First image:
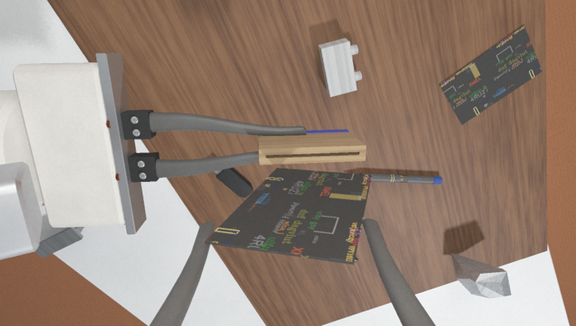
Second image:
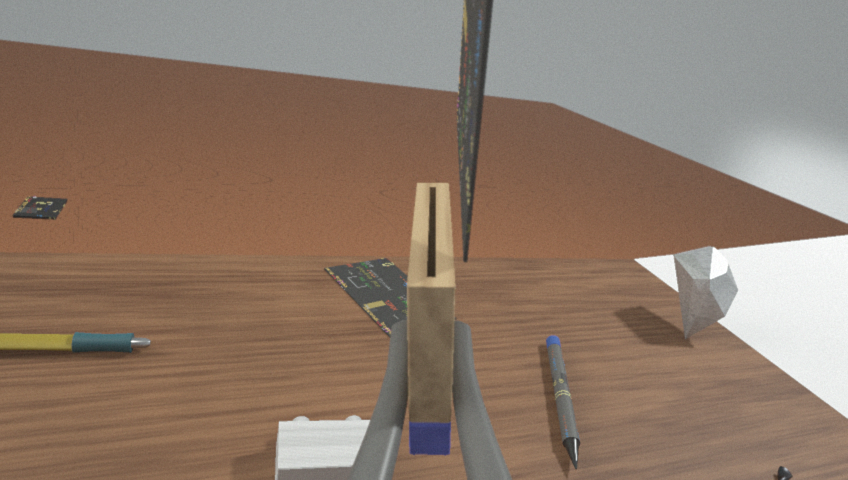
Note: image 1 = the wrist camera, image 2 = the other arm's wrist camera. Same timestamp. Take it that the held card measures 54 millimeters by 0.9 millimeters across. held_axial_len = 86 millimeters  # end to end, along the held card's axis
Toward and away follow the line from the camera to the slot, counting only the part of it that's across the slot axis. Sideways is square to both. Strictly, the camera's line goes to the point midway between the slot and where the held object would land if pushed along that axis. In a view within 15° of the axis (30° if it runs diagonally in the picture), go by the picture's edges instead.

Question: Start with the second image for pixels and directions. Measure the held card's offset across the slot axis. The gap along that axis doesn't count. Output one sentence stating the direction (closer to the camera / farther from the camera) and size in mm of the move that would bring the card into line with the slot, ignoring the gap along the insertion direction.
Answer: Move it 4 mm closer to the camera.

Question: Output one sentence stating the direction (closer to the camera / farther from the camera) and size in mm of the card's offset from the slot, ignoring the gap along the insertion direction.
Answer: The card is 4 mm farther from the camera.

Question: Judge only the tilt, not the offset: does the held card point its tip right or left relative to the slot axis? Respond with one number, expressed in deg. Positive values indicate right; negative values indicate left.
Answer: -1.2

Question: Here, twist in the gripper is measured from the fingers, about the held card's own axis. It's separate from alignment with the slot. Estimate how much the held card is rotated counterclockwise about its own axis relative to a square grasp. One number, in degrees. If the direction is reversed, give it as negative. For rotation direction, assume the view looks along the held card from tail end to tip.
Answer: 0.1

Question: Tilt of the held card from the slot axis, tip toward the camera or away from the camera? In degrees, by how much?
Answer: 21.3° away

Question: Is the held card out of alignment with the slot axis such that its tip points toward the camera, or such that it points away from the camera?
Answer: Away

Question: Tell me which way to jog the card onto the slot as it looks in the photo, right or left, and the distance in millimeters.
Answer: Left, 7 millimeters
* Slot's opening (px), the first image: (313, 155)
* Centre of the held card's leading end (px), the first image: (322, 171)
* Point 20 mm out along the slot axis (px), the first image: (319, 165)
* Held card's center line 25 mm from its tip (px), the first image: (313, 188)
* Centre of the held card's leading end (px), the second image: (461, 181)
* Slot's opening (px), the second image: (432, 223)
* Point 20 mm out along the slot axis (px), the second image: (432, 145)
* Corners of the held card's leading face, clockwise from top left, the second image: (456, 122), (459, 122), (467, 258), (463, 258)
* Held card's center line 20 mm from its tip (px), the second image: (466, 111)
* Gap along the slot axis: 10 mm
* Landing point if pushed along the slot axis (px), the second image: (460, 217)
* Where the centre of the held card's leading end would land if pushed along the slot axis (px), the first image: (319, 166)
